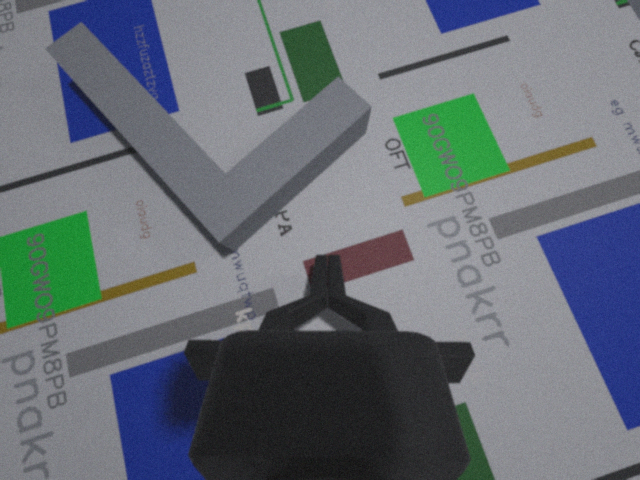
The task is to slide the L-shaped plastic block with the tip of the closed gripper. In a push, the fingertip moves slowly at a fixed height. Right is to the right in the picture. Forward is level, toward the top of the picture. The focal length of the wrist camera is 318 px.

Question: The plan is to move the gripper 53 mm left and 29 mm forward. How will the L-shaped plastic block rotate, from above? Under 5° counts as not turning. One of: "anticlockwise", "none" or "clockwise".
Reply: clockwise

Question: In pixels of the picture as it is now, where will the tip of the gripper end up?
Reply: (224, 207)

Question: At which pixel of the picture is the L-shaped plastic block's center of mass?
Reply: (206, 141)

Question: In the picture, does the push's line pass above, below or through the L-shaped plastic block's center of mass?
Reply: Below it

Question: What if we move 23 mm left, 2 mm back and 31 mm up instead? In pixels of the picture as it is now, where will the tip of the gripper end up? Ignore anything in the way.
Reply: (269, 258)
